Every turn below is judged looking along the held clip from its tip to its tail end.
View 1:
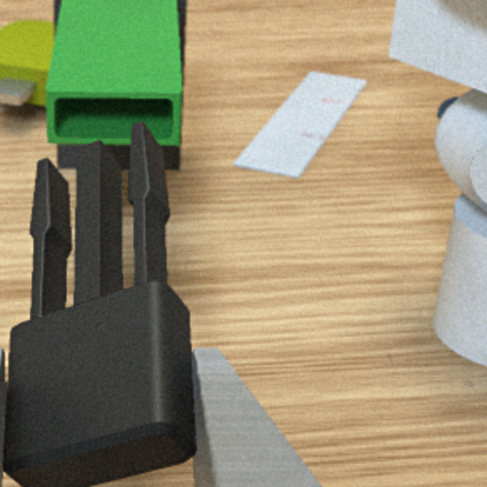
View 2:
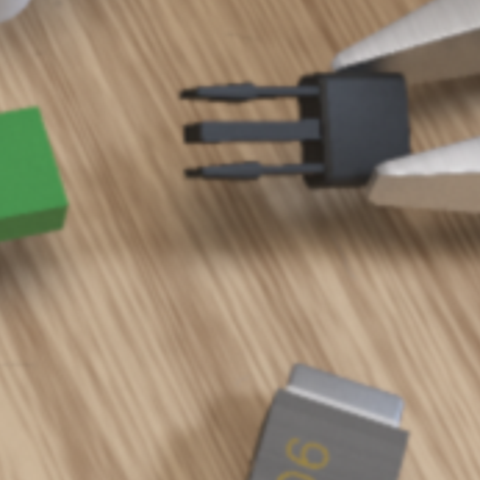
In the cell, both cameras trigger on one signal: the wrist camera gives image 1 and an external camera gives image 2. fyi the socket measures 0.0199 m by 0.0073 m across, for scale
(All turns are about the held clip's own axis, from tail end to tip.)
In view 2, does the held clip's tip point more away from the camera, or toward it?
Toward
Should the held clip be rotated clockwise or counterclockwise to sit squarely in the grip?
Counterclockwise
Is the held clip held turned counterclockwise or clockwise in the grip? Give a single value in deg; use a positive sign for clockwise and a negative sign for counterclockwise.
28
